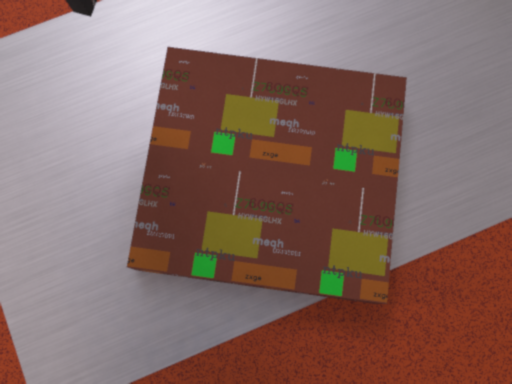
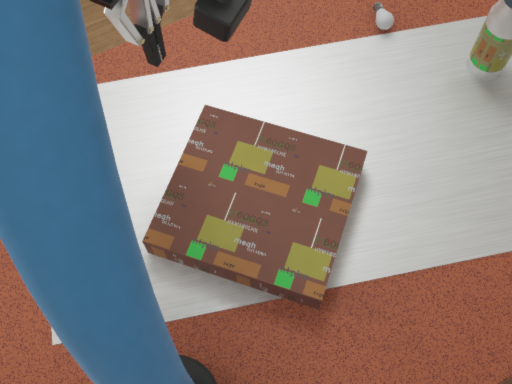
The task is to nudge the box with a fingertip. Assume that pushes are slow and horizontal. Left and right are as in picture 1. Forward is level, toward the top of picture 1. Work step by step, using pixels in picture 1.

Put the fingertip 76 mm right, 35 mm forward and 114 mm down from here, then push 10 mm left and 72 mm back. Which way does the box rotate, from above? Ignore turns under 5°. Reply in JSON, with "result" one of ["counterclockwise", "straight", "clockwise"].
Center of mass: (271, 174)
Path: (225, 39) to (211, 124)
Looking along the push, its line passes 52 mm right of the center of mass.
Pushing on the right turns it counterclockwise.
Answer: {"result": "counterclockwise"}
